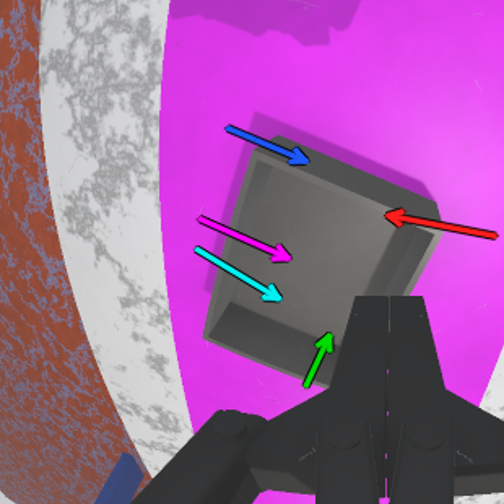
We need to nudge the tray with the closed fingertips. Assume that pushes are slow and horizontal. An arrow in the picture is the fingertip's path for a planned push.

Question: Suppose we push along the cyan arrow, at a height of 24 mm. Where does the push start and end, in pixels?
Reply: From (197, 249) to (278, 298)

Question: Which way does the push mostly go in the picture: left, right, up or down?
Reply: right

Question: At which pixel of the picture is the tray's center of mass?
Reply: (315, 269)

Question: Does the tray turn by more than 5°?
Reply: Yes
